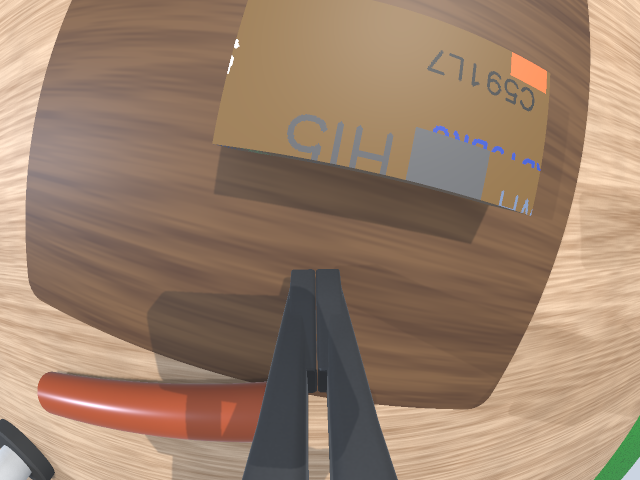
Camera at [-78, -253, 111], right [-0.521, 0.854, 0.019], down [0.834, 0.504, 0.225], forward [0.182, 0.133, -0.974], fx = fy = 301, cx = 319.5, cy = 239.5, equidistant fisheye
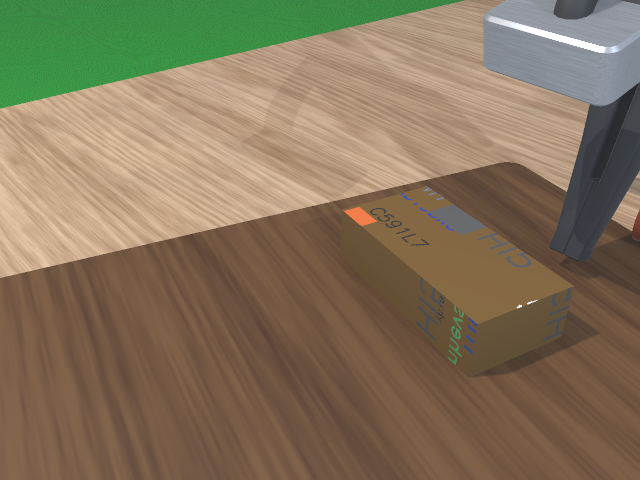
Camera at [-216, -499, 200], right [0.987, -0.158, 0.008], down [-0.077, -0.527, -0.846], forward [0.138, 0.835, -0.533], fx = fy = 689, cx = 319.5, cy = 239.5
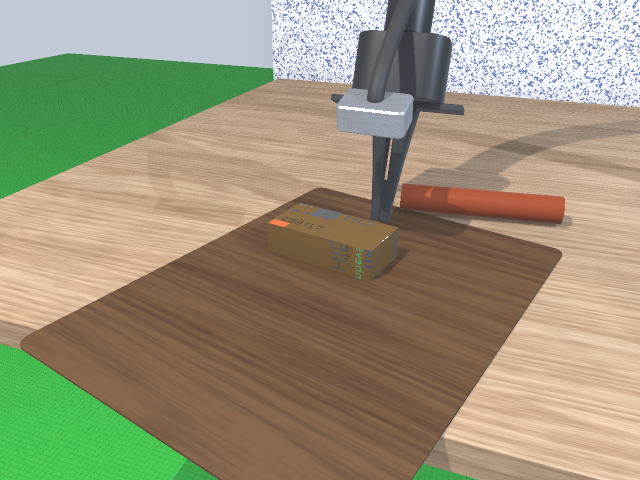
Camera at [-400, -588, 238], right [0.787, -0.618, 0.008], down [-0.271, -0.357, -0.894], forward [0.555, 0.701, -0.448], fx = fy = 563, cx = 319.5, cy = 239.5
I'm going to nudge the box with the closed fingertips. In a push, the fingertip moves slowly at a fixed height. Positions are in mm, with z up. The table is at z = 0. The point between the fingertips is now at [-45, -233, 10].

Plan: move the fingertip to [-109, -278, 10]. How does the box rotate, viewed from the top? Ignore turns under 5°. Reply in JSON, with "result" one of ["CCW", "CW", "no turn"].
{"result": "CW"}

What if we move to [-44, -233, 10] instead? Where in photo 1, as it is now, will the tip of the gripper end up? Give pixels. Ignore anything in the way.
[315, 284]

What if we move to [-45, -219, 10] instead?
[347, 300]
